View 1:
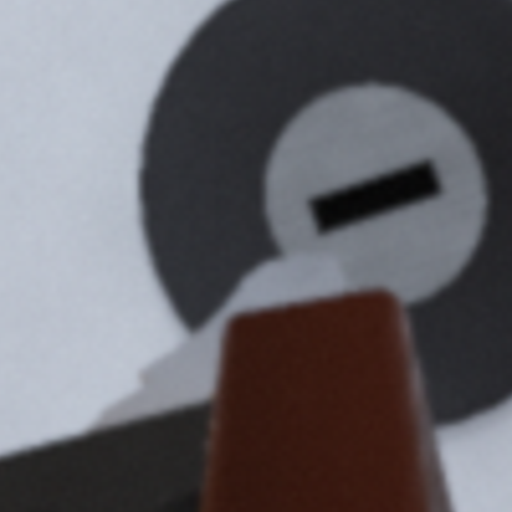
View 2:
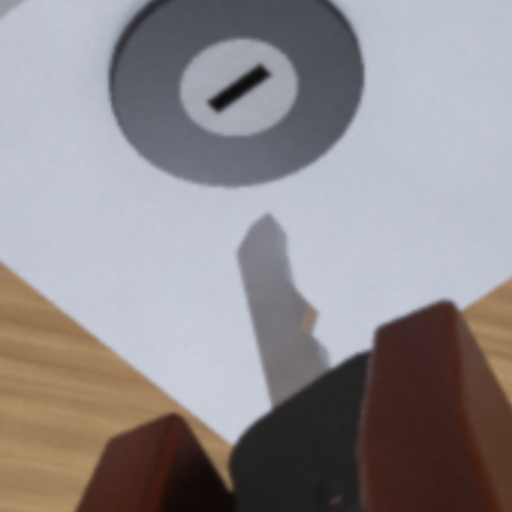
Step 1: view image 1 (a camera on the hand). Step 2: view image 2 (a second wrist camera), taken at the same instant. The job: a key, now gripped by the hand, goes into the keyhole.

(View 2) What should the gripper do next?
Tilt the key's back end 6° away from the camera, pivoting on its leading end. Roll it 2° counterclockwise, as seen from its back end. Then slide it straight in.
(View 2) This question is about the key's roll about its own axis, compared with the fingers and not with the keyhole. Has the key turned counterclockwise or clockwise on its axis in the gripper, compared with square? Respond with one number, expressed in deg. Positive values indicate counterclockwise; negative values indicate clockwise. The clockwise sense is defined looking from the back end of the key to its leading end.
7
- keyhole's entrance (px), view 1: (375, 196)
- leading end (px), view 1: (289, 273)
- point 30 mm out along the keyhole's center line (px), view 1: (269, 288)
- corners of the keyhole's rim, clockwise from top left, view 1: (306, 199), (431, 157), (444, 194), (319, 235)
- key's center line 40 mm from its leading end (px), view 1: (75, 506)
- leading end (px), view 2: (265, 223)
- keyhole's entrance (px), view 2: (239, 88)
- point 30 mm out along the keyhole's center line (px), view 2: (272, 249)
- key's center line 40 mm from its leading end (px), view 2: (323, 449)
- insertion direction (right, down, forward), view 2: [-0.21, -0.70, 0.68]
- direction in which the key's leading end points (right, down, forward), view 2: [-0.23, -0.62, 0.75]
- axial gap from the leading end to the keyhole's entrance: 25 mm
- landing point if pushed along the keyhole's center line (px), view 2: (237, 88)
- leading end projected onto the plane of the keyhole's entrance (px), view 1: (377, 197)
